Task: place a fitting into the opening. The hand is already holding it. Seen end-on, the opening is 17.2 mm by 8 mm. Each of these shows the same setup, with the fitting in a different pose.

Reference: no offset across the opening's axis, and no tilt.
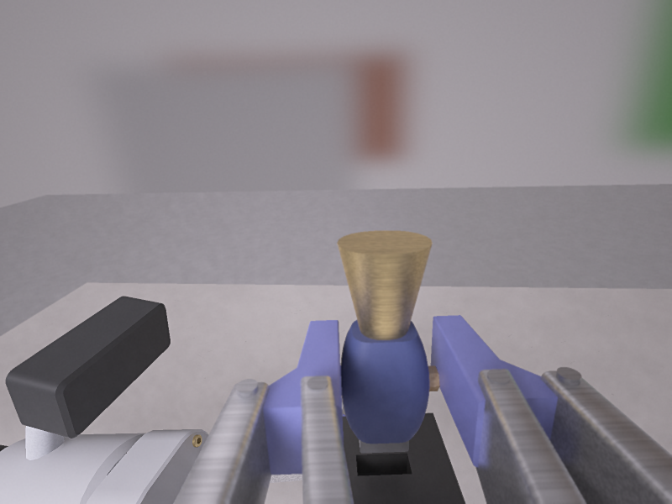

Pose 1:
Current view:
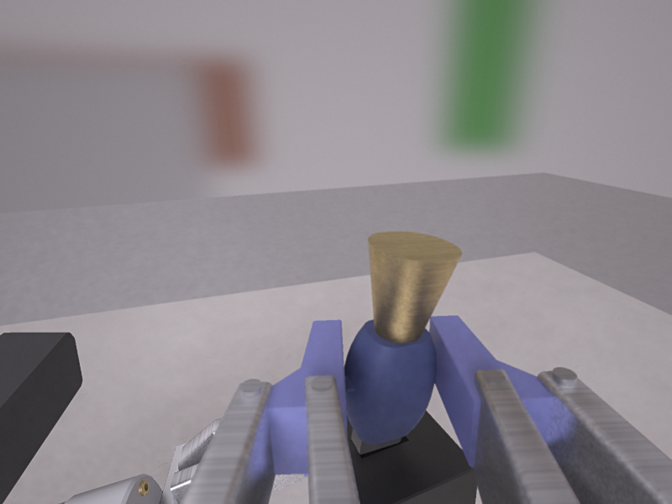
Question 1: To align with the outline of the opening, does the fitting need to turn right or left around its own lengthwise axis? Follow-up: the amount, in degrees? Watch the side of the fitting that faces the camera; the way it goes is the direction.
1.6 degrees left
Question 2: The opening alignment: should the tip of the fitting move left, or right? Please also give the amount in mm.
1.4 mm right
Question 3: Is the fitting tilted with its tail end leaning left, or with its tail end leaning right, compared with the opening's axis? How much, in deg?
8.7 degrees right
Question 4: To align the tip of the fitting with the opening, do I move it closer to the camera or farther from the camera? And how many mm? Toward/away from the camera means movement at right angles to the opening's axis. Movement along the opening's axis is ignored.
1.8 mm farther
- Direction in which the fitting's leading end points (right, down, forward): [-0.11, 0.93, 0.35]

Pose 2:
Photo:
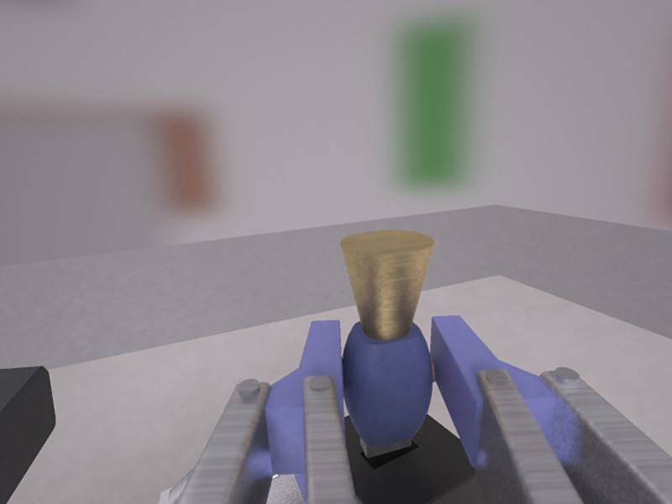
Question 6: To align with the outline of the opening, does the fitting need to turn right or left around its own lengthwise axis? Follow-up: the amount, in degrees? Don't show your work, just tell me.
12.2 degrees right
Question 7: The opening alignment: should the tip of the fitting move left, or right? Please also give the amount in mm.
1.2 mm right
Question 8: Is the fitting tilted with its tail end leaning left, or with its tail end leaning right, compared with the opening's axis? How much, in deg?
2.7 degrees right
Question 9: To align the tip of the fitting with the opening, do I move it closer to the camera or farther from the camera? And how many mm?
1.5 mm closer
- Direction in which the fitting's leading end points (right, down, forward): [0.04, 0.95, 0.31]
